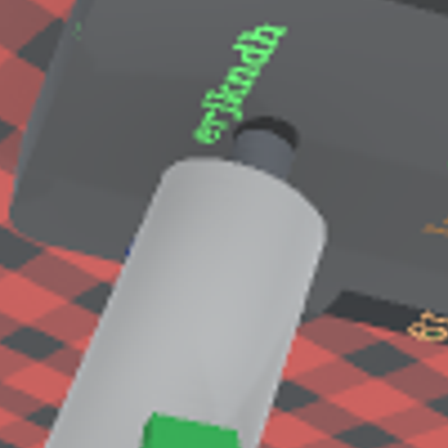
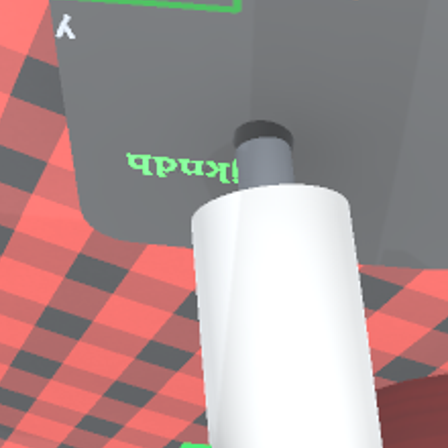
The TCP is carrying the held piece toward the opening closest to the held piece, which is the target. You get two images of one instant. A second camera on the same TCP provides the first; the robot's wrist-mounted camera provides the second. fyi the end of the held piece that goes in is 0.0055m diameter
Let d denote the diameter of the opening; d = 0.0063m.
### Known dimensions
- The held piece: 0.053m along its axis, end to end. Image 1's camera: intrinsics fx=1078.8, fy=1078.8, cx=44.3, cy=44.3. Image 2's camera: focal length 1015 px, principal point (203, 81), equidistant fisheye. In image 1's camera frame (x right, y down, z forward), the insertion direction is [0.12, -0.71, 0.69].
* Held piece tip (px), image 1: (265, 147)
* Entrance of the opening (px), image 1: (265, 138)
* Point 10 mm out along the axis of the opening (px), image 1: (267, 227)
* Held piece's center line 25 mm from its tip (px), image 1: (172, 390)
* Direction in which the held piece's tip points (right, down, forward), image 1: [0.41, -0.74, 0.53]
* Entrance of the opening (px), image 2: (263, 141)
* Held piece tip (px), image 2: (262, 148)
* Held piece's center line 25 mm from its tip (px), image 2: (290, 396)
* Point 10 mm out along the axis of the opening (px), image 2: (254, 221)
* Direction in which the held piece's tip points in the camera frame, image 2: [-0.08, -0.87, 0.49]
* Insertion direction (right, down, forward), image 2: [0.12, -0.71, 0.69]
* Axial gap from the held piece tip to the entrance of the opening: 1 mm
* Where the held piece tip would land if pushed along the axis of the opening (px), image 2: (263, 141)
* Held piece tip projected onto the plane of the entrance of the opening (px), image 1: (265, 138)

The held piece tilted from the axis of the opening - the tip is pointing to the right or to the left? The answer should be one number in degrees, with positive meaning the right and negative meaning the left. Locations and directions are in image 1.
18.1

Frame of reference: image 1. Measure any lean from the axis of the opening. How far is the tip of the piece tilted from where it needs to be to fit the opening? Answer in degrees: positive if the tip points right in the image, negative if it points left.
+18.1°

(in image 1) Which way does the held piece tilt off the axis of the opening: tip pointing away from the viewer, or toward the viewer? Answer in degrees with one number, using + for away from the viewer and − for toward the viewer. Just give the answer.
-4.9

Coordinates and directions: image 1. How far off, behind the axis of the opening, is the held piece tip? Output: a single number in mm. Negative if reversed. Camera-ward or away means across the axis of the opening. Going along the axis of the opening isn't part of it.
0

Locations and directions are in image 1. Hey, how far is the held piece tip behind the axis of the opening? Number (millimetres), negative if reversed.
0

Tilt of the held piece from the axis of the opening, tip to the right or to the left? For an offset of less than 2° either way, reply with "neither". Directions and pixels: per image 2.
Left
